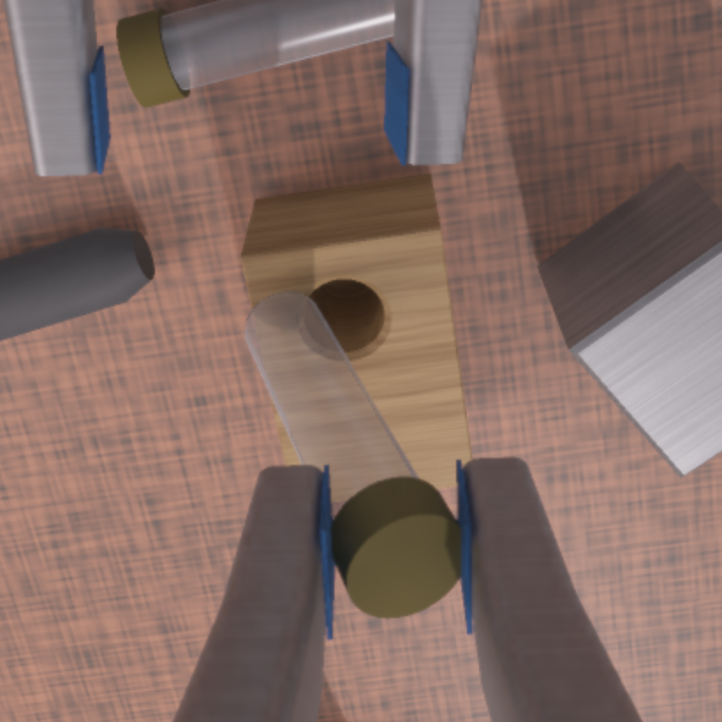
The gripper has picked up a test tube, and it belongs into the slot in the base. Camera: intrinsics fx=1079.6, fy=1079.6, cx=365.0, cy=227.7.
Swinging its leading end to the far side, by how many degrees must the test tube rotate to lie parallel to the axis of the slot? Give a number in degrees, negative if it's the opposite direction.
2

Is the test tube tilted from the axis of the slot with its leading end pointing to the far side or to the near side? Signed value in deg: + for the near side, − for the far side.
2
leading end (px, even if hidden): (281, 323)
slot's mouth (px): (343, 319)
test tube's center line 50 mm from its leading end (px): (365, 484)
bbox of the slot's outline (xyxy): [302, 281, 384, 355]
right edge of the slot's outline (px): (384, 322)
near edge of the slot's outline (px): (347, 282)
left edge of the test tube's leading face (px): (247, 326)
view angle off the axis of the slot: 27°
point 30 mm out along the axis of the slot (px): (341, 398)
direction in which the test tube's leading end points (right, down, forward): [-0.32, -0.42, 0.85]
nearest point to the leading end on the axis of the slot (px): (343, 328)
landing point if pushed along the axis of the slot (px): (283, 315)
